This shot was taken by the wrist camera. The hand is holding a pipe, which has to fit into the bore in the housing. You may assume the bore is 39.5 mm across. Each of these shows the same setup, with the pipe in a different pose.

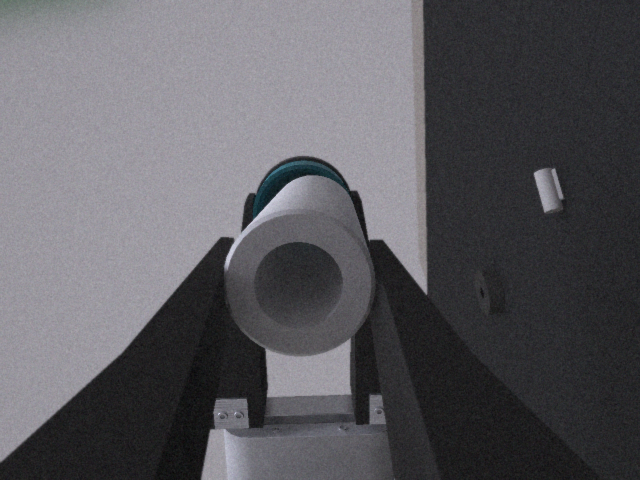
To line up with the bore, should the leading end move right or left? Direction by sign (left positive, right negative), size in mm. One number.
4.4
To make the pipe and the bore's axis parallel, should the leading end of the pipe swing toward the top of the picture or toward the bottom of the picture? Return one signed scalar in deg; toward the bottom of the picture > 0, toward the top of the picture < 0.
-2
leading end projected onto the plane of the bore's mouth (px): (313, 215)
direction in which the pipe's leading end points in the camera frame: [0.02, -0.19, 0.98]

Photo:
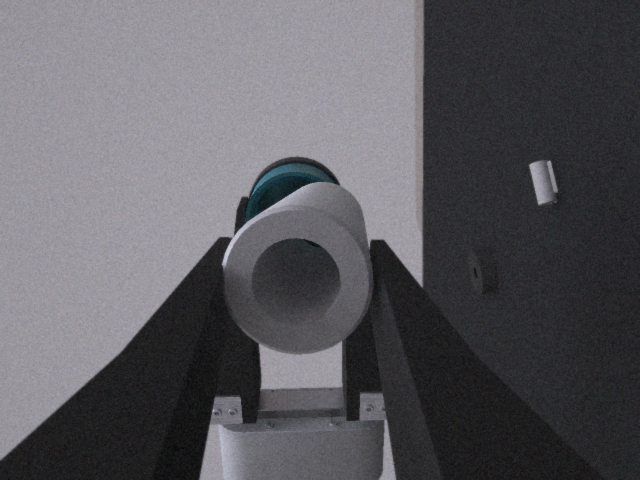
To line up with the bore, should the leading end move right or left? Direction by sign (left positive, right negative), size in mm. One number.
12.1
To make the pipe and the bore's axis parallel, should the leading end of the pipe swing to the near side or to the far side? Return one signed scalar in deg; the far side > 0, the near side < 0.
-8
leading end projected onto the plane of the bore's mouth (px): (321, 221)
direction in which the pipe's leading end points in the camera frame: [0.06, -0.16, 0.99]

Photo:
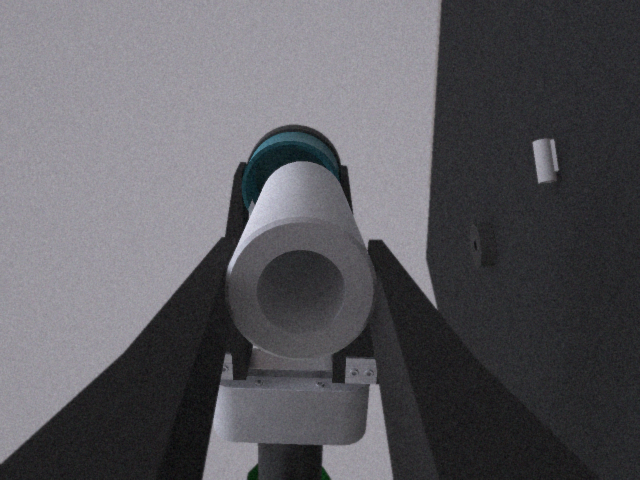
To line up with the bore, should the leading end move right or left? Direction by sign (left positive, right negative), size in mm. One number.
6.2
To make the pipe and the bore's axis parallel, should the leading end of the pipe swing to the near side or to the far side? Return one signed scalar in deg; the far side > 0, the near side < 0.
-7
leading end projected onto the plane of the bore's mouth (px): (303, 195)
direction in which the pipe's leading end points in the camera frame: [-0.03, -0.26, 0.97]

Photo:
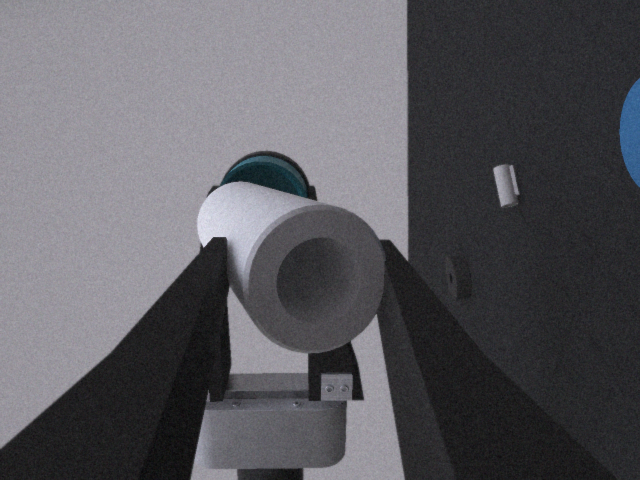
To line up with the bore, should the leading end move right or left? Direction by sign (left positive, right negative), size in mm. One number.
-7.2
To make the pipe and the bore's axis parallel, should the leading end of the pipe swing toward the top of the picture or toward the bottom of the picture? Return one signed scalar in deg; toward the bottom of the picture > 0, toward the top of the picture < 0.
-6
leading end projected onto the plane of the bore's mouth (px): (247, 211)
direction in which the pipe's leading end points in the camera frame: [-0.31, -0.15, 0.94]

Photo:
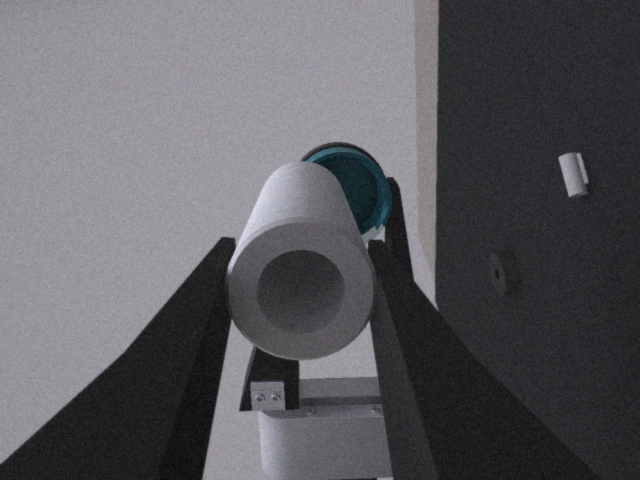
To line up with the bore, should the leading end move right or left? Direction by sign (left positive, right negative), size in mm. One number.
-18.4
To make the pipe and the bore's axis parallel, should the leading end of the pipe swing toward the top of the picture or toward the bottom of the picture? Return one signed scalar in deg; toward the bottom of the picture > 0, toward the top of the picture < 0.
0
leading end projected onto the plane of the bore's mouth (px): (302, 200)
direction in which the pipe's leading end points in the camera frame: [-0.03, -0.26, 0.97]

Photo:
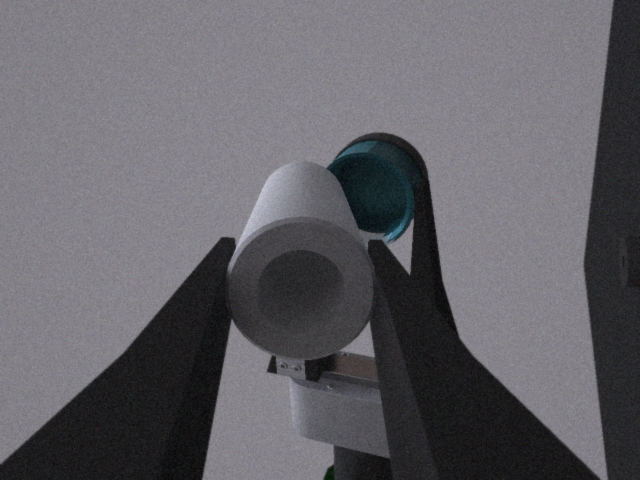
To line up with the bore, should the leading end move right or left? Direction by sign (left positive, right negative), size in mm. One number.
-25.1
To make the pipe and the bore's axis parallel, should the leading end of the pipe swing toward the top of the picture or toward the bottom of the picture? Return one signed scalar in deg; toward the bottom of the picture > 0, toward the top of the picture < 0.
-9
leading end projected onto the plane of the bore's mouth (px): (312, 194)
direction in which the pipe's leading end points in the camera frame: [-0.03, -0.26, 0.97]
